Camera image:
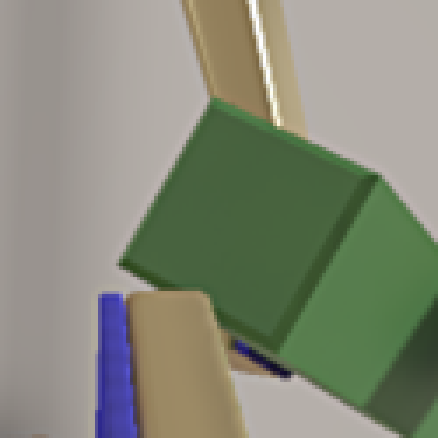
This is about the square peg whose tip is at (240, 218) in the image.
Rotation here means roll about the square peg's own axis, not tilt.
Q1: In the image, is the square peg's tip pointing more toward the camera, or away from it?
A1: Toward

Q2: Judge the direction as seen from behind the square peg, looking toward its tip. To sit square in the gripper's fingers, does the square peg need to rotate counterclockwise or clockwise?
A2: Clockwise

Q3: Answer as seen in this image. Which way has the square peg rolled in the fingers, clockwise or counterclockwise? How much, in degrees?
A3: Clockwise, 20°

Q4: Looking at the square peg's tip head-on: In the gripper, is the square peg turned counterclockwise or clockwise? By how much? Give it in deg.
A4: Clockwise, 20°
